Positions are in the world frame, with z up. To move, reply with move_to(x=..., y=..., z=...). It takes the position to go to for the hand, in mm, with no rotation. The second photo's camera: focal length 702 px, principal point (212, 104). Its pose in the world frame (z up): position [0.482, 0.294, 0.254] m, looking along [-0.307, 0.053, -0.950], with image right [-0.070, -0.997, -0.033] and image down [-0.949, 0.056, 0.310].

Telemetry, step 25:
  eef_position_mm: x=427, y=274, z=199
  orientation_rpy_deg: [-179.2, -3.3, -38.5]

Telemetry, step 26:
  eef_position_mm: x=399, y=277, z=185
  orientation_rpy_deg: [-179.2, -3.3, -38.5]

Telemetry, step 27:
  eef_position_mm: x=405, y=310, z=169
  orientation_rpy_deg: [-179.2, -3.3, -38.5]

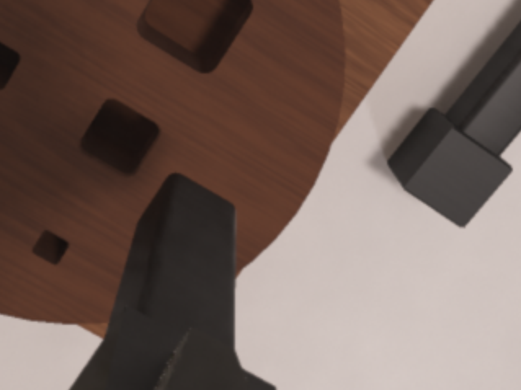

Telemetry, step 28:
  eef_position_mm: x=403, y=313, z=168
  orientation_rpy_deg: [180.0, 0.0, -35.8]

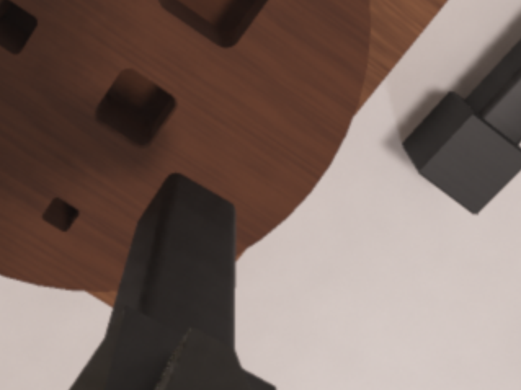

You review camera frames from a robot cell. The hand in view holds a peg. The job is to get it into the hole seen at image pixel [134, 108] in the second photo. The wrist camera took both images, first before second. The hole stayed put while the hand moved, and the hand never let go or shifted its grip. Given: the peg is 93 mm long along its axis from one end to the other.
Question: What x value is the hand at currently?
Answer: 403
